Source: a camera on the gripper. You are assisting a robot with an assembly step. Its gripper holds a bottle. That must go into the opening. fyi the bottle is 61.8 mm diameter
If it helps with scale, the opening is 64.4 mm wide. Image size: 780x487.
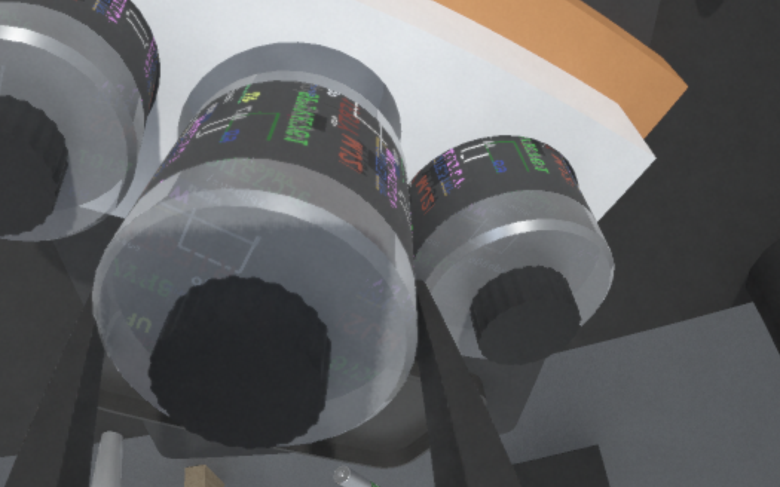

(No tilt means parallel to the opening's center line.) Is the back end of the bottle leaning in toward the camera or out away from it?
toward
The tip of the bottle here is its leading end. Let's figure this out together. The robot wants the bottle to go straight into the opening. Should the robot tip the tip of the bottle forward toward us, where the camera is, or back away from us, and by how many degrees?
Forward toward us, 13 degrees.
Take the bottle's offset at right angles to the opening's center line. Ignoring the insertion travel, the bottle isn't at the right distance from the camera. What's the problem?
It's too far from the camera.
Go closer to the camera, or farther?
Closer.
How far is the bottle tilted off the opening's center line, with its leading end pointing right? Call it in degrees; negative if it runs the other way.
9
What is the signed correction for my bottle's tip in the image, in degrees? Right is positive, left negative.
-9°
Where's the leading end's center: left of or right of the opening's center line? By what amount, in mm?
Left, 0.3 mm
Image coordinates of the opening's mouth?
(290, 141)
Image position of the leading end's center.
(291, 177)
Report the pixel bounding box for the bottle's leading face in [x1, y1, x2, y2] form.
[187, 76, 398, 265]
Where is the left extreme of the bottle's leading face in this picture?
(188, 179)
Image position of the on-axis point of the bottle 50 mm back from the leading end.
(262, 287)
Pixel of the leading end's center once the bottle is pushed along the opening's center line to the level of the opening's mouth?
(289, 144)
